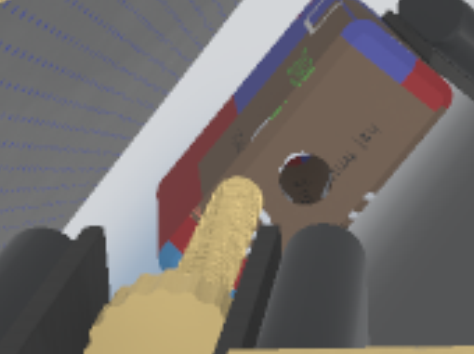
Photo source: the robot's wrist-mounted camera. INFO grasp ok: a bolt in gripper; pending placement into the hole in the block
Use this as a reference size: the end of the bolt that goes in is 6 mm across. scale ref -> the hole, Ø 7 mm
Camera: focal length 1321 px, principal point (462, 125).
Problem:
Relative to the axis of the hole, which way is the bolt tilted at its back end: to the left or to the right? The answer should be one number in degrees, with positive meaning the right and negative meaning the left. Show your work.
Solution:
Tip at (238, 199)
30 mm back along its center line: (195, 300)
If it were straight, that would be at (258, 297)
The difference has a component of 62.1 px to the left
At about 10.53 px/mm, that's 62.1 / 10.53 = 5.9 mm
Its back end leans asin(5.9 / 30) = 11° that way, so its tip points to the right
Answer: -11
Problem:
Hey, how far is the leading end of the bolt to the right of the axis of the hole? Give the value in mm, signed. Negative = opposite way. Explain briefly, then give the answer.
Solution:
Tip at (238, 199), hole at (306, 179)
Gap along the axis ≈ 15.1 mm
Pushed straight in, it lands at (230, 162)
Its miss has a component of 67.2 px to the left
Scale that way ≈ 7.77 px/mm
Offset = 67.2 / 7.77 = 8.6 mm
Answer: -8.6
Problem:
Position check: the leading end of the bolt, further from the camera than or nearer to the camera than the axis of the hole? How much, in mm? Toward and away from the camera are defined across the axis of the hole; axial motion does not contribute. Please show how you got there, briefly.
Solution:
Tip at (238, 199), hole at (306, 179)
Gap along the axis ≈ 15.1 mm
Pushed straight in, it lands at (230, 162)
Its miss has a component of 37.8 px nearer to the camera
Scale that way ≈ 7.3 px/mm
Offset = 37.8 / 7.3 = 5.2 mm
Answer: Nearer, 5.2 mm
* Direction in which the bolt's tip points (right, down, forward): [-0.02, -0.27, 0.96]
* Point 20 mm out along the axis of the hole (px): (325, 231)
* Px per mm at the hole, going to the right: 7.7
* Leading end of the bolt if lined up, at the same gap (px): (320, 217)
